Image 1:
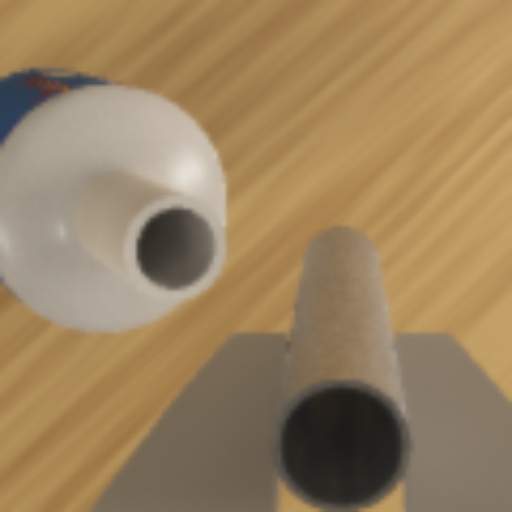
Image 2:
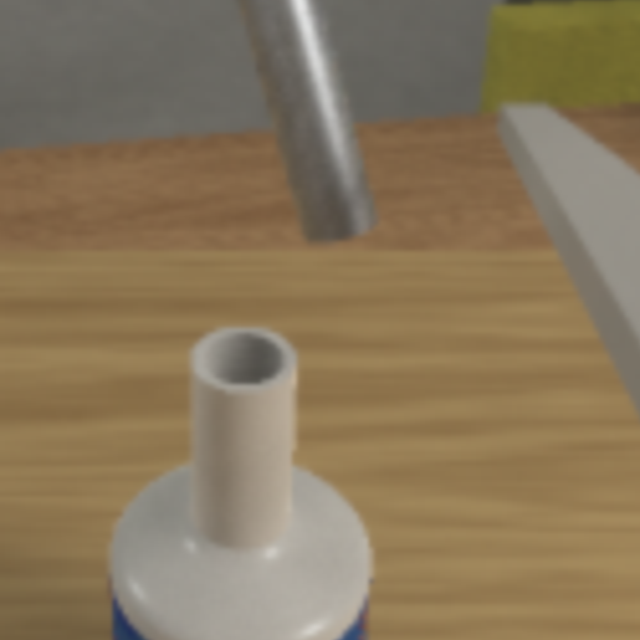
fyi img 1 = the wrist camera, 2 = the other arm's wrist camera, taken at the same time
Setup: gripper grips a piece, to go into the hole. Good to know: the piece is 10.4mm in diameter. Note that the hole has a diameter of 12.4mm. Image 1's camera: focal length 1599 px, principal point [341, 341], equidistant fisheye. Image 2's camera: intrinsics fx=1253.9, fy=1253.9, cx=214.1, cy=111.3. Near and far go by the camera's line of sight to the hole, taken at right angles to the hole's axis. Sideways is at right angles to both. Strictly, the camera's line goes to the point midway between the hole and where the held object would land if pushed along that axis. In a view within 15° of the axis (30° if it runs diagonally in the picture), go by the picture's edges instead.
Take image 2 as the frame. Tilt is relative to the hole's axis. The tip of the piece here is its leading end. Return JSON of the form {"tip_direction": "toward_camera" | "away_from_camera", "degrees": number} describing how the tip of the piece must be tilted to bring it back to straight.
{"tip_direction": "away_from_camera", "degrees": 16}

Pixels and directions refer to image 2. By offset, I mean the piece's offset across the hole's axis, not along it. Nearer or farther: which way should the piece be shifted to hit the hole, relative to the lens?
Farther

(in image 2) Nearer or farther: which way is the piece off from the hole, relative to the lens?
Nearer

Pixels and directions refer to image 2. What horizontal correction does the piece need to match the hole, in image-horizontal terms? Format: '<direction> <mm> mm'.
left 13.1 mm

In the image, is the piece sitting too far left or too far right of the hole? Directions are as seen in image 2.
Right

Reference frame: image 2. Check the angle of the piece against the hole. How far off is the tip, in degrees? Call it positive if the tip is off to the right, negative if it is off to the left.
+17°

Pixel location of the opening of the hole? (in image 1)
[175, 248]

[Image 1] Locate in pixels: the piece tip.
[341, 264]

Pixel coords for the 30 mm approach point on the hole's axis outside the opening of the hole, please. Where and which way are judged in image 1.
[243, 287]

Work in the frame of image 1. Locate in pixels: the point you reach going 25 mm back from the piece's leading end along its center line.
[341, 293]

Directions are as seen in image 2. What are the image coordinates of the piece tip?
[340, 229]

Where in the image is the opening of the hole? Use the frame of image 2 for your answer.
[243, 358]

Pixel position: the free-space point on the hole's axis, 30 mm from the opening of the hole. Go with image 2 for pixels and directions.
[246, 186]

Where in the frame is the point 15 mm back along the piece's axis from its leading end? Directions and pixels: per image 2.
[312, 123]

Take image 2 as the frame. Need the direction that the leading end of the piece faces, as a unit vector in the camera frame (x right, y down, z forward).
[0.27, 0.95, 0.16]

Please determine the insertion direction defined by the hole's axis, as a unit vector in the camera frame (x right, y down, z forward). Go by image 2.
[0.00, 0.89, 0.45]

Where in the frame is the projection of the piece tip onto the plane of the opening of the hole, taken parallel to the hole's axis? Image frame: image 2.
[331, 393]

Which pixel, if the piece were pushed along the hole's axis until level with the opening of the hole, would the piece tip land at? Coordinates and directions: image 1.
[269, 231]

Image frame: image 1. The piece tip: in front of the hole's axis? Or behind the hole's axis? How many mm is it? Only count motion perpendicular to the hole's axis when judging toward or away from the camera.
12.1 mm behind

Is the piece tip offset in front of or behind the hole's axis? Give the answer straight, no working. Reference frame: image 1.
behind
